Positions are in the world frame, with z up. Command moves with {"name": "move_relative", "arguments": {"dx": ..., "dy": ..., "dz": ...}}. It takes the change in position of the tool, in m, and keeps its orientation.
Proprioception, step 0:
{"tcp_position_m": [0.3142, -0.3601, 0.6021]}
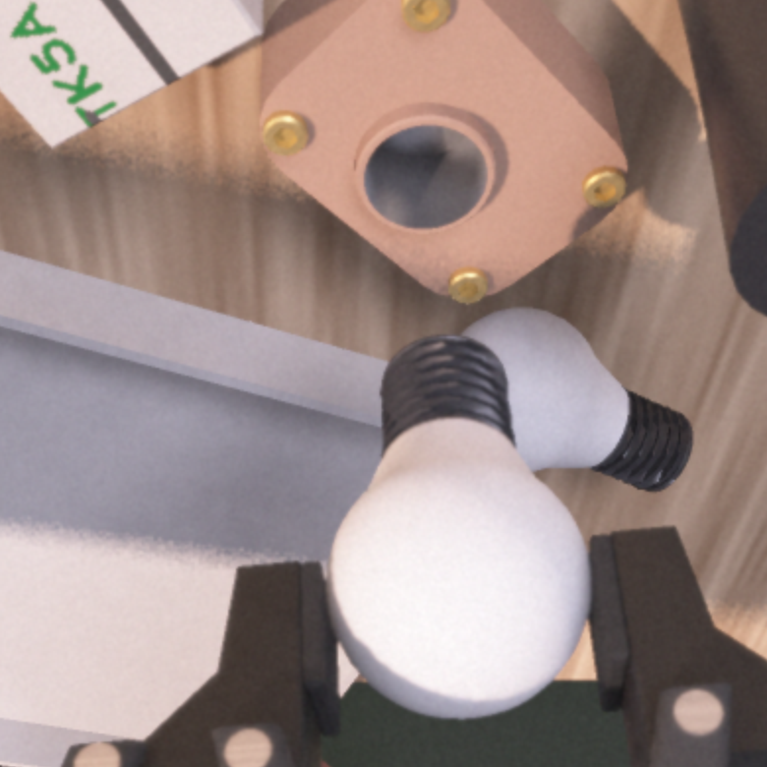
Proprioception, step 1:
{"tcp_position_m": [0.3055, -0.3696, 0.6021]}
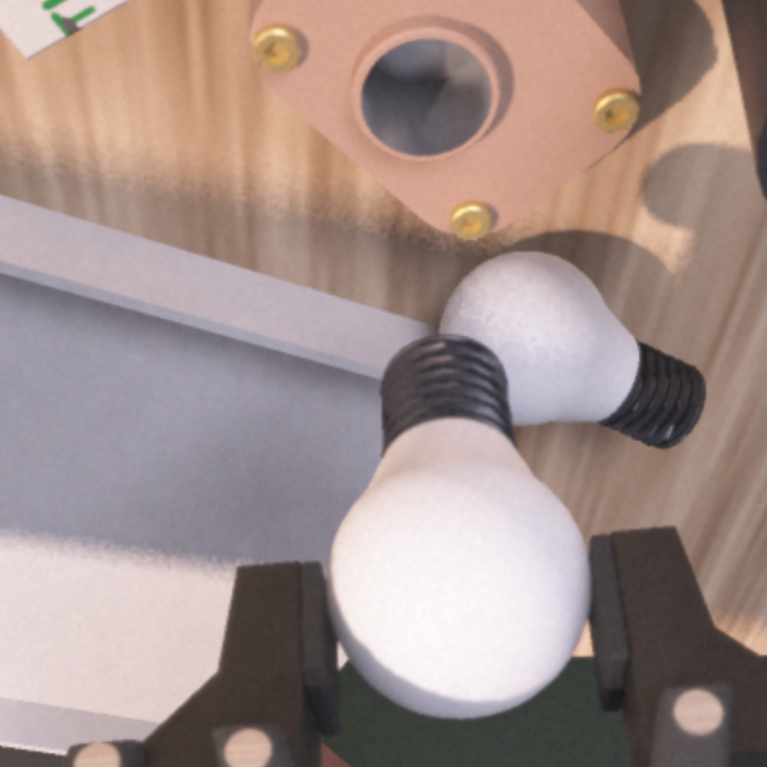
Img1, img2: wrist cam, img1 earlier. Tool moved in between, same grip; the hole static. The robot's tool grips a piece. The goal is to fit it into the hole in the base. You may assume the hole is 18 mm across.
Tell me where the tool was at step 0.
[0.3142, -0.3601, 0.6021]
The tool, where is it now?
[0.3055, -0.3696, 0.6021]
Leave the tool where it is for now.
{"name": "move_relative", "arguments": {"dx": 0.0000, "dy": 0.0000, "dz": 0.0000}}
